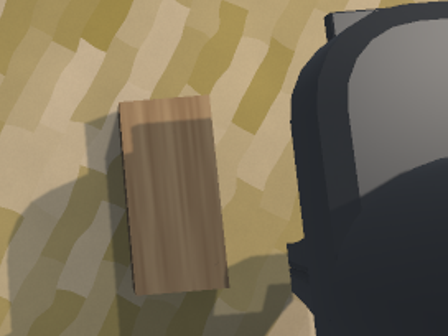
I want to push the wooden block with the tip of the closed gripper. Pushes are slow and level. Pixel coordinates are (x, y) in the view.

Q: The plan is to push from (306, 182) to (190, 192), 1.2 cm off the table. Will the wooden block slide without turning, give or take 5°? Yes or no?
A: Yes
